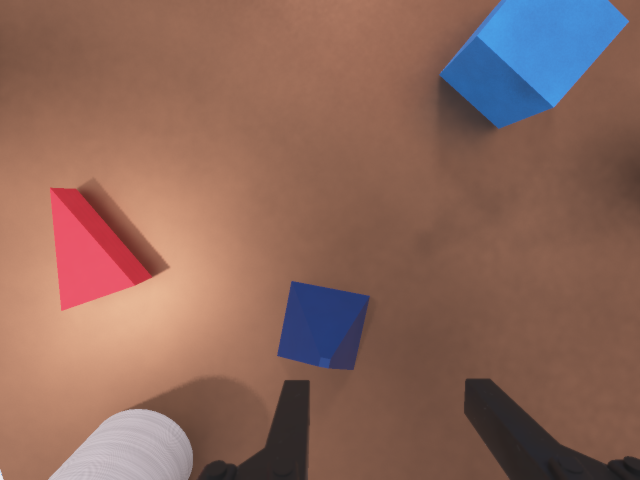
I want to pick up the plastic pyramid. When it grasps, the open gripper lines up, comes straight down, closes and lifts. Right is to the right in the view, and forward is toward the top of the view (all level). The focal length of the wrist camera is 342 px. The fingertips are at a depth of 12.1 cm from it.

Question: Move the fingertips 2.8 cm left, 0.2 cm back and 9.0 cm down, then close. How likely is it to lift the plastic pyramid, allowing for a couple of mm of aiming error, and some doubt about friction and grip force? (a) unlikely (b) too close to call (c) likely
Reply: a
